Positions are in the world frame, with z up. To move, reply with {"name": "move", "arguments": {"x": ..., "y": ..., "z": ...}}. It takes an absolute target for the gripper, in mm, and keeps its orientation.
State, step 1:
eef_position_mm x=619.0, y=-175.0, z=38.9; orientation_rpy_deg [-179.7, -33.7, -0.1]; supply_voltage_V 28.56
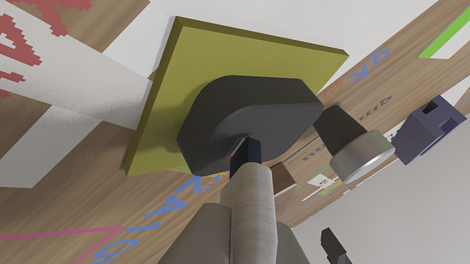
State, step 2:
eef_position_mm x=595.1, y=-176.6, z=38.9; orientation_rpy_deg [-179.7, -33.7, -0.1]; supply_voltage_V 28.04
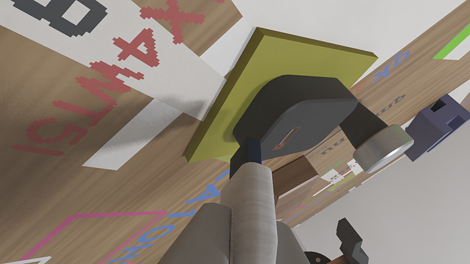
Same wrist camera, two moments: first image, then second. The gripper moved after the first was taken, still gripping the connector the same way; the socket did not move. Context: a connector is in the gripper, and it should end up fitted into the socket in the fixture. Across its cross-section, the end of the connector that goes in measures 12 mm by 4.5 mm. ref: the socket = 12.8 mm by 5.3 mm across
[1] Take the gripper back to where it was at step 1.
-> {"name": "move", "arguments": {"x": 619.0, "y": -175.0, "z": 38.9}}
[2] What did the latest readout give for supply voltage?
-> 28.04 V
